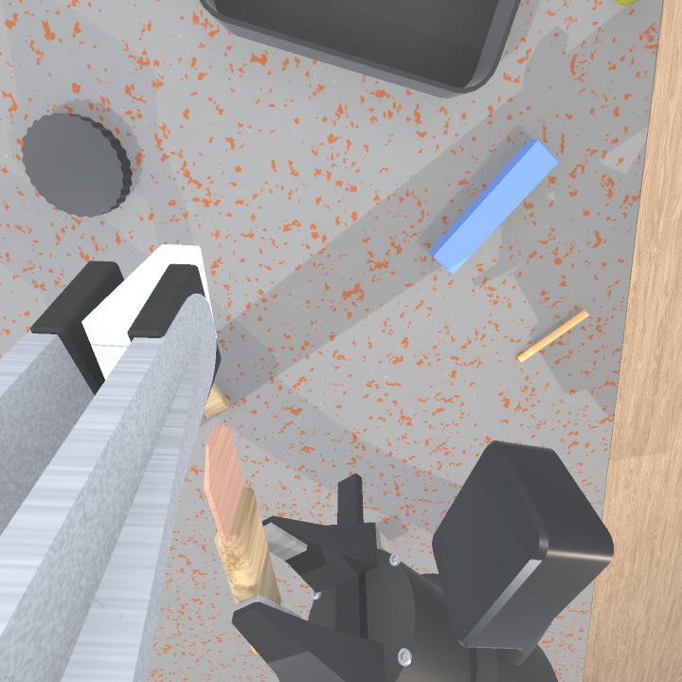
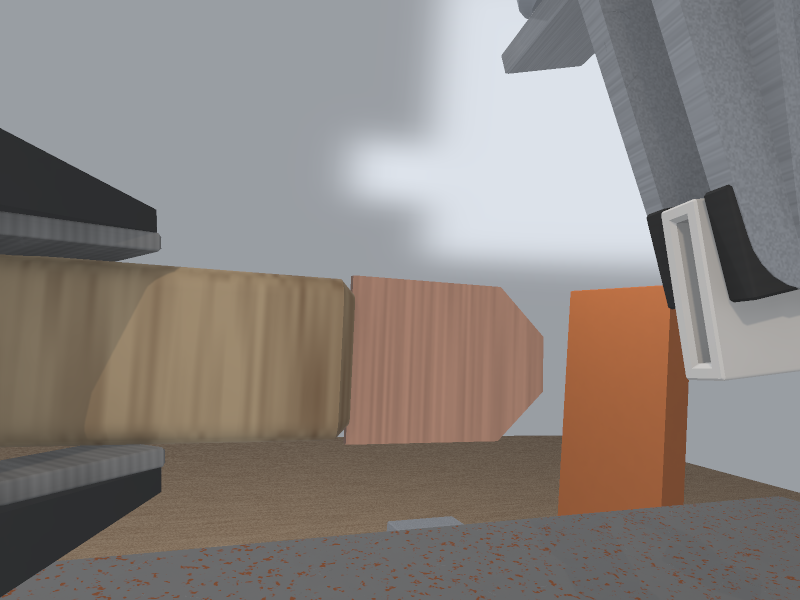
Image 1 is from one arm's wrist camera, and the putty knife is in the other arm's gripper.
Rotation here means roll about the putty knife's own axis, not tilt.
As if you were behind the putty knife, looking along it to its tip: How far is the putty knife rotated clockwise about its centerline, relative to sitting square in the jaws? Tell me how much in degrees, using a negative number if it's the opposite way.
1
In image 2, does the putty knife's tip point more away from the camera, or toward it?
Away
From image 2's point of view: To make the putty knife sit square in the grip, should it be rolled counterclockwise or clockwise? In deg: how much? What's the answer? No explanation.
1° counterclockwise
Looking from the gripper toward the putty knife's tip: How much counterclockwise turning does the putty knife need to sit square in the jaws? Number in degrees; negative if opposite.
1
